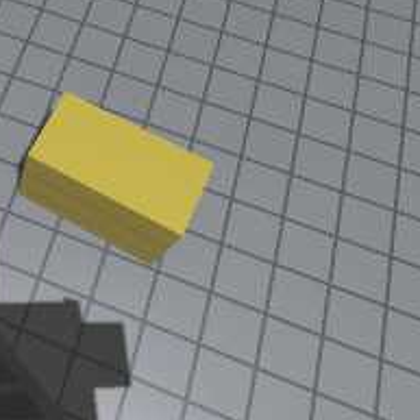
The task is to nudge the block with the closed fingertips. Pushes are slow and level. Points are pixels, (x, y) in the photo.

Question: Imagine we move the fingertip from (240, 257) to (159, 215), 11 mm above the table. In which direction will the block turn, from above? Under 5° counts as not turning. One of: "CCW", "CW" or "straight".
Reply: straight
